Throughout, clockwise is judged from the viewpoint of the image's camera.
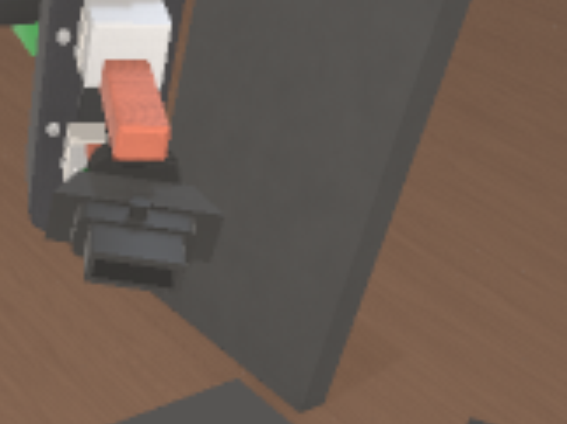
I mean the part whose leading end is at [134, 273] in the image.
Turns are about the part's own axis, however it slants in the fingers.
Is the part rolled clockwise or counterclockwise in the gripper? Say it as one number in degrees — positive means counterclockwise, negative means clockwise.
-4
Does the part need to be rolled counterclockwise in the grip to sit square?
yes
